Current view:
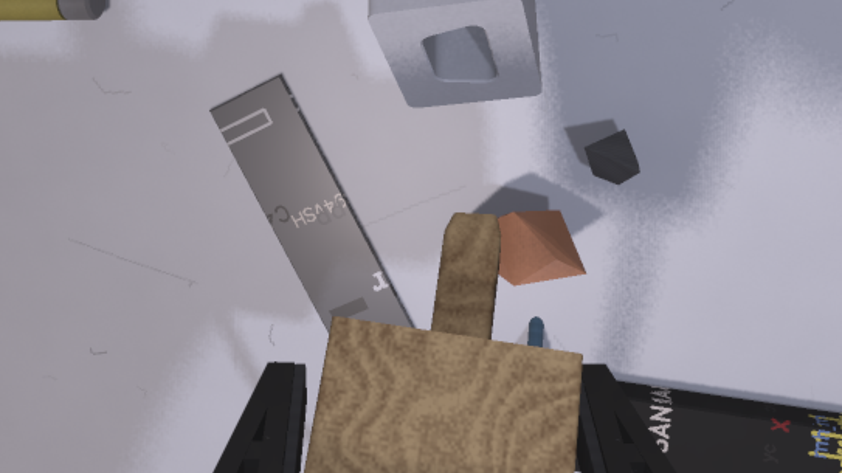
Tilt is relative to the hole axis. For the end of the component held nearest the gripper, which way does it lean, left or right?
left
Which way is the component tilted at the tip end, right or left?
Right
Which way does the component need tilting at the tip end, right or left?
Left
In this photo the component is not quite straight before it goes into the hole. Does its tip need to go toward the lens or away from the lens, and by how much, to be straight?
Away from the lens, 4.3°
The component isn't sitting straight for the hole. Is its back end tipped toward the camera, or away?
Away
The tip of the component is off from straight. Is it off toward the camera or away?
toward
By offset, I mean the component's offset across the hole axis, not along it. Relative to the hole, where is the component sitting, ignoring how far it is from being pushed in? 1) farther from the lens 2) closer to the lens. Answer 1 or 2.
1
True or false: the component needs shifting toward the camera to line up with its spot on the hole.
True
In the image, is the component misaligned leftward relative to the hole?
No
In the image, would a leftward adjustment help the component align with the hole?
Yes
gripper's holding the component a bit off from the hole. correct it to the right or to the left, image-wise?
to the left
